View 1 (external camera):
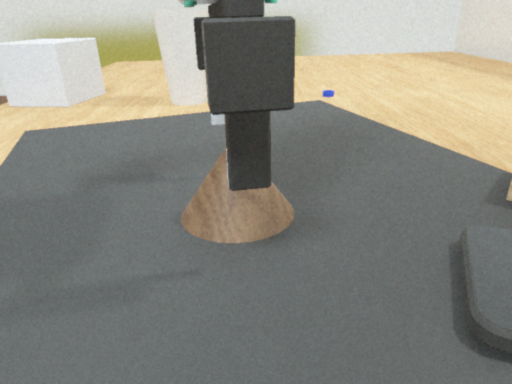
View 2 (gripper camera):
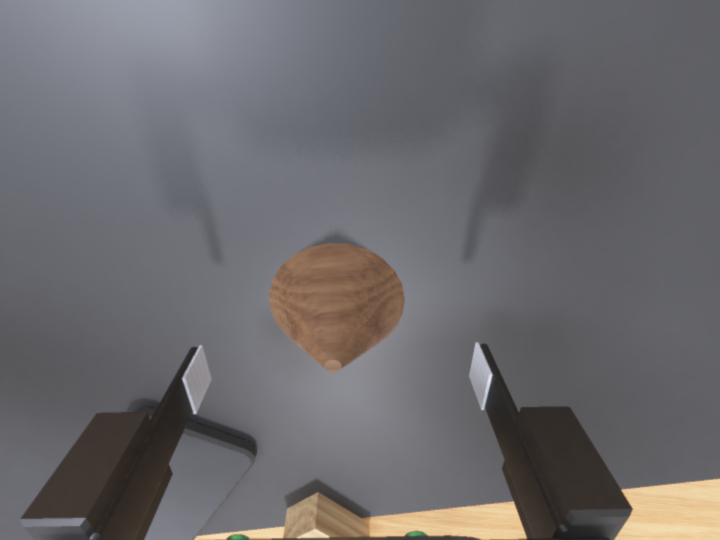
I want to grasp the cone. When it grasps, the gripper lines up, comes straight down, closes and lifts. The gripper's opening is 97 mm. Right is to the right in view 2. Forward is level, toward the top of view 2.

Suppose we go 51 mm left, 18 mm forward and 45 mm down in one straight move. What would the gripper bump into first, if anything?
The cone
